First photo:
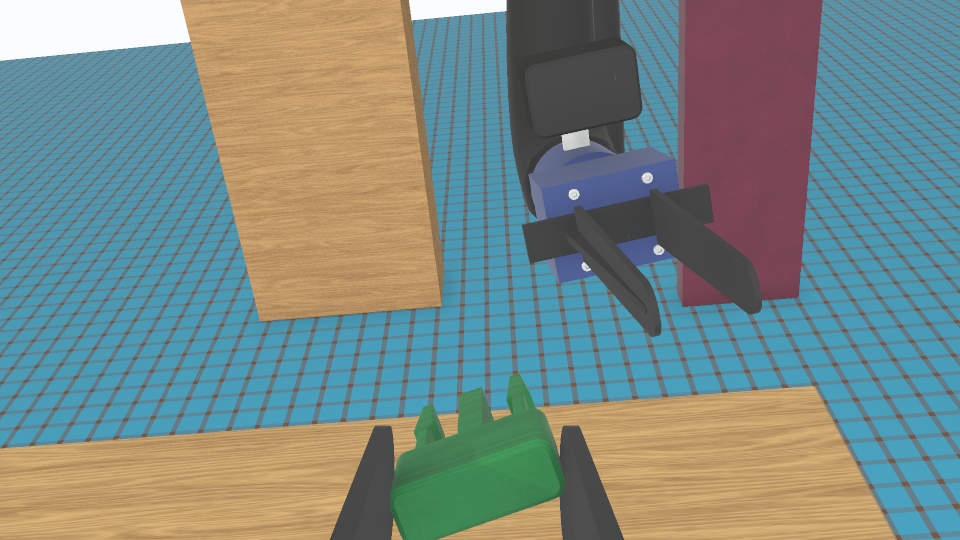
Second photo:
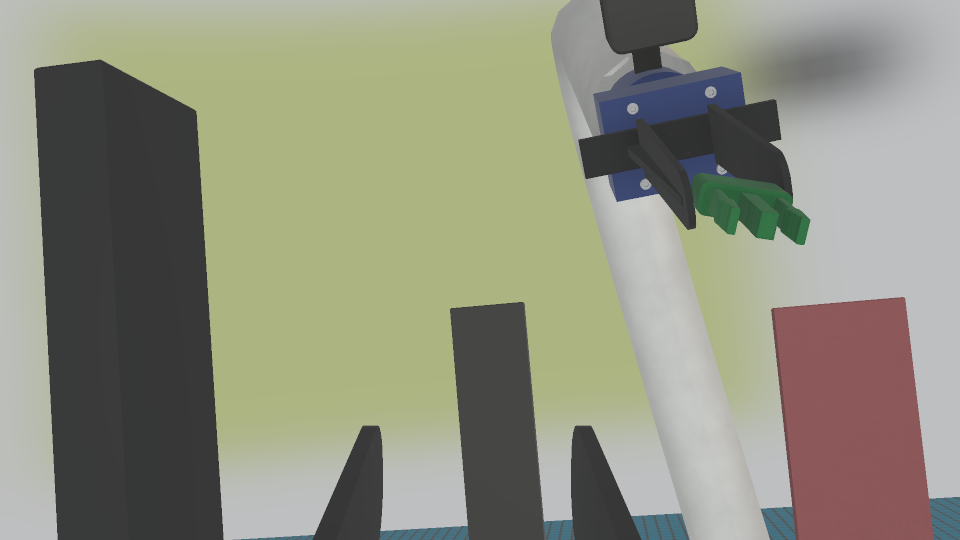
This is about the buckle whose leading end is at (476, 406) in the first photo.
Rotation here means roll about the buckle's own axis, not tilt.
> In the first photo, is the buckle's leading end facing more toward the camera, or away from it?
Away
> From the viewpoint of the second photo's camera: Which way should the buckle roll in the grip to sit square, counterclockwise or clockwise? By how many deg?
Counterclockwise, 20 deg
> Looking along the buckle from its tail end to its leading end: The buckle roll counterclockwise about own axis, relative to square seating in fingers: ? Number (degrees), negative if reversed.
20
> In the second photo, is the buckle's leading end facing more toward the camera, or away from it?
Toward
